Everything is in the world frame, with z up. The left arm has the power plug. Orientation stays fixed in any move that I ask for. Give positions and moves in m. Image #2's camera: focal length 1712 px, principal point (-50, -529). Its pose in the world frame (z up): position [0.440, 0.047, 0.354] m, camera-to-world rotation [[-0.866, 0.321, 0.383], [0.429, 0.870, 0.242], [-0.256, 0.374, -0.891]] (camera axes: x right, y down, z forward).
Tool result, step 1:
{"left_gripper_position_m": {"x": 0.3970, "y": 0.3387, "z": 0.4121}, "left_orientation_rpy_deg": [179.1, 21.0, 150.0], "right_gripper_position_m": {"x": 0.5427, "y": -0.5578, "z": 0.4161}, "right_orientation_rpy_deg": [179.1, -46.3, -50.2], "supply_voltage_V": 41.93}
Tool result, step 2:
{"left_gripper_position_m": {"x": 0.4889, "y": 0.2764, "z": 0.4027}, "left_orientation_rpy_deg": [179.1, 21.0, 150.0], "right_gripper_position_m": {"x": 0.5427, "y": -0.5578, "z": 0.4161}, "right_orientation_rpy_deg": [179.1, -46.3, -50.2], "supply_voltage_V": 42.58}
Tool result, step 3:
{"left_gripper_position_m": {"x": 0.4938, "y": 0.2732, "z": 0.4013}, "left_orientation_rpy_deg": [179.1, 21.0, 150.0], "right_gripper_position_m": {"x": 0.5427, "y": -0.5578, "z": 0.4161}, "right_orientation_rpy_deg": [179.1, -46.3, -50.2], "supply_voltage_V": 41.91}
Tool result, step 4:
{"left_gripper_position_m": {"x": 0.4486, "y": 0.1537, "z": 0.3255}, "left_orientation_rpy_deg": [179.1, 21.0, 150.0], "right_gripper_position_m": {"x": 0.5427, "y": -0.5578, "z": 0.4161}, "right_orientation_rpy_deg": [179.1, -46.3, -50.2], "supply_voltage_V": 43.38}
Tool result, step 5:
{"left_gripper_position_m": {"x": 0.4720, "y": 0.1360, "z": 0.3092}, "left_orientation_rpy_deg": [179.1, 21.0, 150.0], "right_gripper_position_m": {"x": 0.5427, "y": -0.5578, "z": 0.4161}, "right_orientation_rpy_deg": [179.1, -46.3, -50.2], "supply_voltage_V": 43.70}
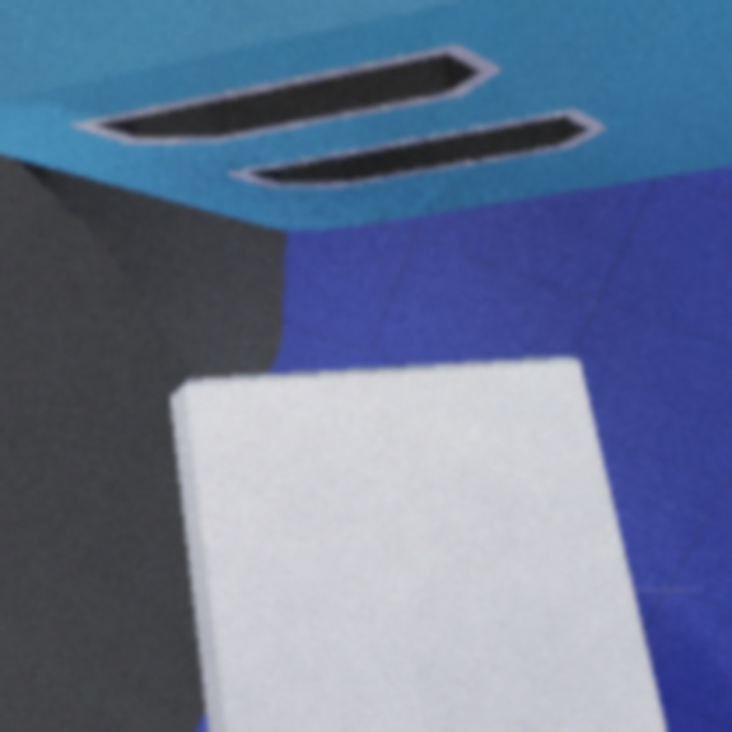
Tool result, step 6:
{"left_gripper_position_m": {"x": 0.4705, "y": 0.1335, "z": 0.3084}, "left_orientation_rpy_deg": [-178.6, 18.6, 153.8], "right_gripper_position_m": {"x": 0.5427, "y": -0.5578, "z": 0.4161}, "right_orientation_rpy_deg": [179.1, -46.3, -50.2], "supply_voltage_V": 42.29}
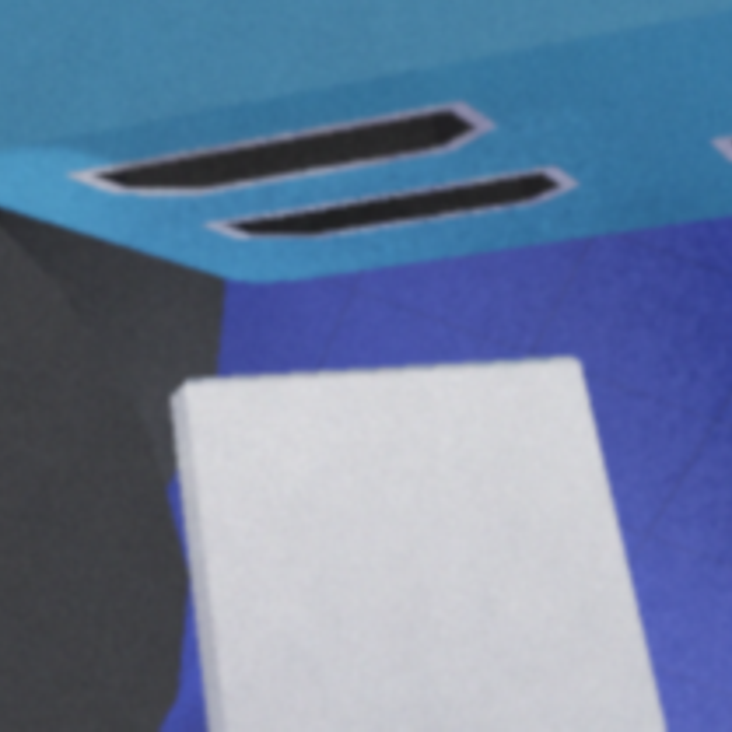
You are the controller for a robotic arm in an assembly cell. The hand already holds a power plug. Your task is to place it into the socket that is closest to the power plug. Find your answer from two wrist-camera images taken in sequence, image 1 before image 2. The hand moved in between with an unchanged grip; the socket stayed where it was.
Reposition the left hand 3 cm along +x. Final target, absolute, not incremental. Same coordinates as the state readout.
{"x": 0.5005, "y": 0.1335, "z": 0.3084}
